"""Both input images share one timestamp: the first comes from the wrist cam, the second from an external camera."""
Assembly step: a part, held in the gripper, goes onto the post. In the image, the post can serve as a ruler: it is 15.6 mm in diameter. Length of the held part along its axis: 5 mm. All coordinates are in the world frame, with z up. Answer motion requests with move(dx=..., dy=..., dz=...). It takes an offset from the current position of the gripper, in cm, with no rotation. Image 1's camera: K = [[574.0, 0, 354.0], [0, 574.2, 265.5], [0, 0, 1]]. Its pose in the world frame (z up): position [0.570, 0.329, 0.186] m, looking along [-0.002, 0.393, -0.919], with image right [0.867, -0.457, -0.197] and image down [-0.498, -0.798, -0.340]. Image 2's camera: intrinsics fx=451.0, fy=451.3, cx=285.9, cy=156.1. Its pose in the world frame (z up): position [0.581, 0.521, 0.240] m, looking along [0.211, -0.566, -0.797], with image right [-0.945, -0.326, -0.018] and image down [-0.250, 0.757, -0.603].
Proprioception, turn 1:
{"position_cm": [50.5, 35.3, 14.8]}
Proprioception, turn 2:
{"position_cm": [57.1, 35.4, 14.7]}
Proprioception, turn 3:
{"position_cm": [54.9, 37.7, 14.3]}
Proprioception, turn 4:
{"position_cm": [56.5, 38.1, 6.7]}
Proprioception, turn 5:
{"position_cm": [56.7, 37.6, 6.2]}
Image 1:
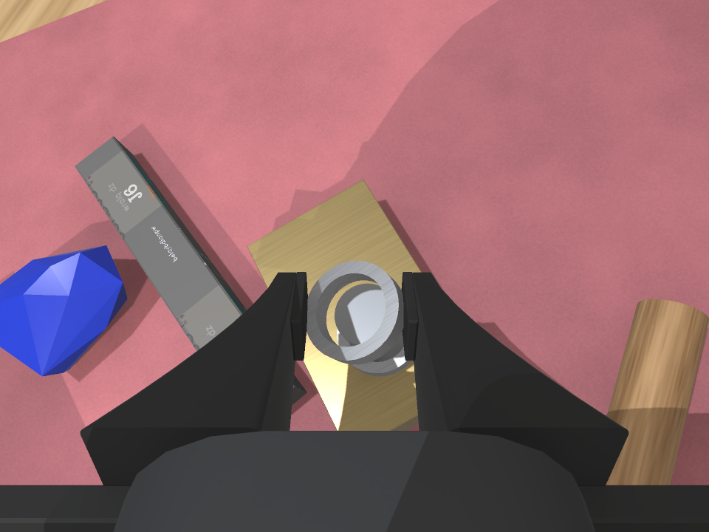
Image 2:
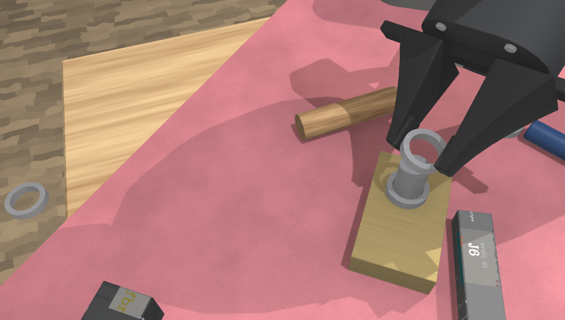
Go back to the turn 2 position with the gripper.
move(dx=0.4, dy=-2.2, dz=8.5)
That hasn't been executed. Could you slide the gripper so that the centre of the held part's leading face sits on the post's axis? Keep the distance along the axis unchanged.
move(dx=0.1, dy=0.2, dz=0.0)
